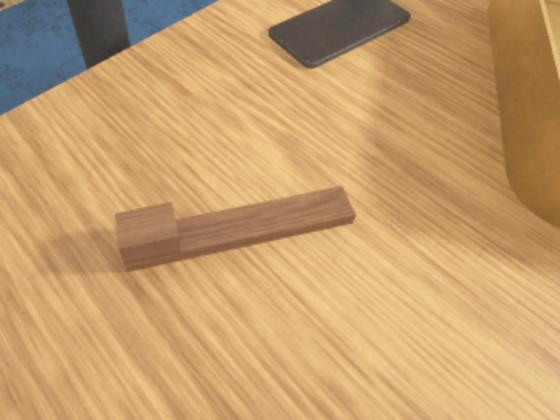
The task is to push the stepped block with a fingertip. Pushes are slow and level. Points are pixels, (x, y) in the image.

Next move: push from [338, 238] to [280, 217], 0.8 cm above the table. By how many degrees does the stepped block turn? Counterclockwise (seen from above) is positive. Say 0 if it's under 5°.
11
